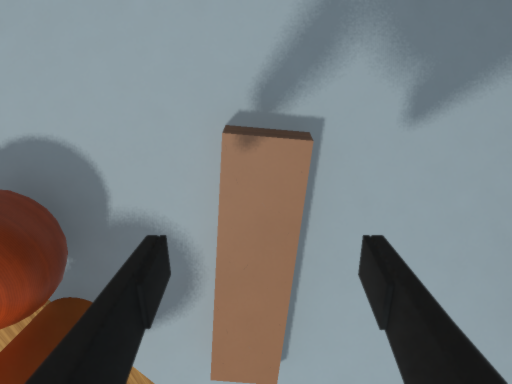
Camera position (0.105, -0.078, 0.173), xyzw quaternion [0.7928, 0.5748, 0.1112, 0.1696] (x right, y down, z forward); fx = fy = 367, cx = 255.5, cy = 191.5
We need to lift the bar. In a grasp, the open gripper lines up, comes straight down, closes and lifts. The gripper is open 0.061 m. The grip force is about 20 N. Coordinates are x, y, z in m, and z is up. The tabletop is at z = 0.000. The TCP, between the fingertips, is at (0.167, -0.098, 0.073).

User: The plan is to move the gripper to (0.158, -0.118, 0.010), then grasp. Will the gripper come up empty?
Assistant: Yes.

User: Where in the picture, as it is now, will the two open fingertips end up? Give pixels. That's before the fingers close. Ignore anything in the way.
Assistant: (153, 177) and (280, 176)

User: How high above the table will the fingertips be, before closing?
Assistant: 0.010 m

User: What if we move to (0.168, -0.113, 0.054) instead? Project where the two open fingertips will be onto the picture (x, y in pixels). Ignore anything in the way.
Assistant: (146, 237) and (307, 237)

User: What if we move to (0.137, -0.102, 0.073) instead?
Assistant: (114, 174) and (323, 173)

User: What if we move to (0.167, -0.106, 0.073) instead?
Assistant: (145, 261) and (333, 261)

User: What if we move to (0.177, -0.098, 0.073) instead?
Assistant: (181, 279) and (366, 279)

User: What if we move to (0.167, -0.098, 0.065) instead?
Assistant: (174, 241) and (354, 241)

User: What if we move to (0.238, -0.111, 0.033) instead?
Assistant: (221, 331) and (343, 331)
